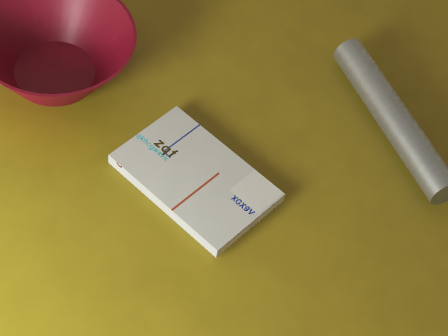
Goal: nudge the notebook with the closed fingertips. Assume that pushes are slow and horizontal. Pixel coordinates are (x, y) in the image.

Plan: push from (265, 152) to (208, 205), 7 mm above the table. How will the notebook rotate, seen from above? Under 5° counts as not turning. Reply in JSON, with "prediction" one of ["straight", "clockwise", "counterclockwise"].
{"prediction": "clockwise"}
